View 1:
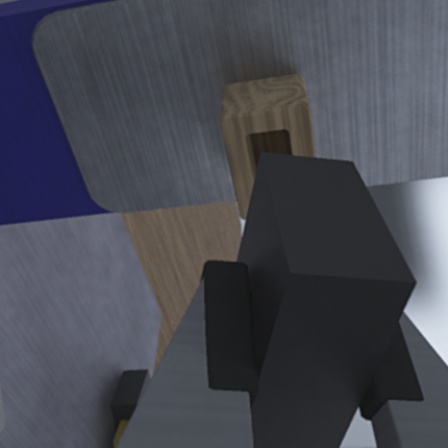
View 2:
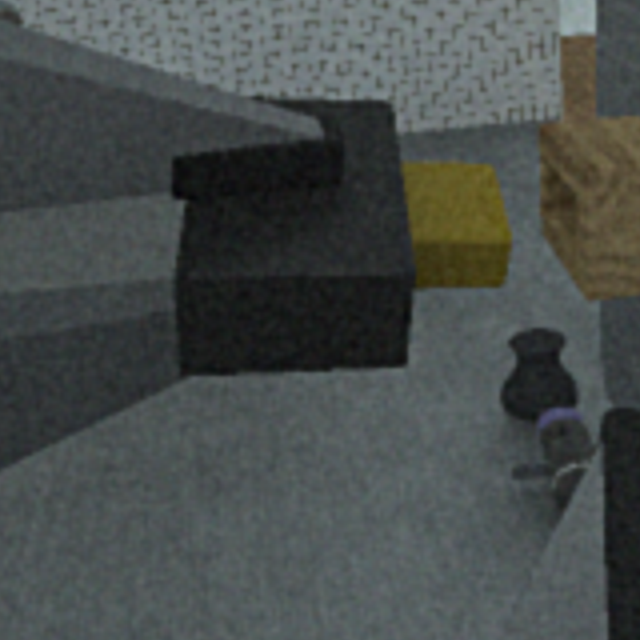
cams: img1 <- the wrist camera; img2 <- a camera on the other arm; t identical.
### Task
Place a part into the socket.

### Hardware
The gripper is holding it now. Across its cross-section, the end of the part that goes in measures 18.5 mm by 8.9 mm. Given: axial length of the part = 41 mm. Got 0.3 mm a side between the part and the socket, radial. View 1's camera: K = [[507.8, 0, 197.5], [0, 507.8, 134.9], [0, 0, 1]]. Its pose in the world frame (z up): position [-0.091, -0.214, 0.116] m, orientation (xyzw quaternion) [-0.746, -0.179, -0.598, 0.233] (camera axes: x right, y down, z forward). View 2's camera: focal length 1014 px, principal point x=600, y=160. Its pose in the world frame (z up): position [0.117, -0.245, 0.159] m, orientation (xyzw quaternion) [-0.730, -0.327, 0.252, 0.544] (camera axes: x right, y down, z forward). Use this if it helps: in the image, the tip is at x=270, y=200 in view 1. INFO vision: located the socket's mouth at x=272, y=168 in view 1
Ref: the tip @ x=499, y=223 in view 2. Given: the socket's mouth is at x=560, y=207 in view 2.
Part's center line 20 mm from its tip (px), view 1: x=287, y=271
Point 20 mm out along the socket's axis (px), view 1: x=276, y=229
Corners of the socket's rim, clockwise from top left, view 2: x=545, y=158, x=576, y=195, x=578, y=260, x=546, y=216
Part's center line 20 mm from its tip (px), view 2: x=354, y=223
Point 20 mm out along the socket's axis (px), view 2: x=423, y=221
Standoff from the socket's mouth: 9 mm
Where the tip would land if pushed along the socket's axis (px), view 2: x=563, y=216
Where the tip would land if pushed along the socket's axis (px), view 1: x=269, y=174

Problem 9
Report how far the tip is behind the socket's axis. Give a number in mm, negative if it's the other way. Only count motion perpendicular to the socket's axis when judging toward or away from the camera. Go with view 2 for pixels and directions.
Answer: -1

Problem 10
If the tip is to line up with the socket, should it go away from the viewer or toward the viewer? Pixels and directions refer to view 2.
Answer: Away

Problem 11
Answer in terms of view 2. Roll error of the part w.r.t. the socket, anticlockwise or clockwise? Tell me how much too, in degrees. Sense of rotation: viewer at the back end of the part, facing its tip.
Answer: 19.1° clockwise

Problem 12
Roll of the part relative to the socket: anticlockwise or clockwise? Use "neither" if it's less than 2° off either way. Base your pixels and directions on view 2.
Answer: Clockwise

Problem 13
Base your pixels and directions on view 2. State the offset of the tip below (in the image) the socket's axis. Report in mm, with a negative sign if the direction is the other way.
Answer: 1

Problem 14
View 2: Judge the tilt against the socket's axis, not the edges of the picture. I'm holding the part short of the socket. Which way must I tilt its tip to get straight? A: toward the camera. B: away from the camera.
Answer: A
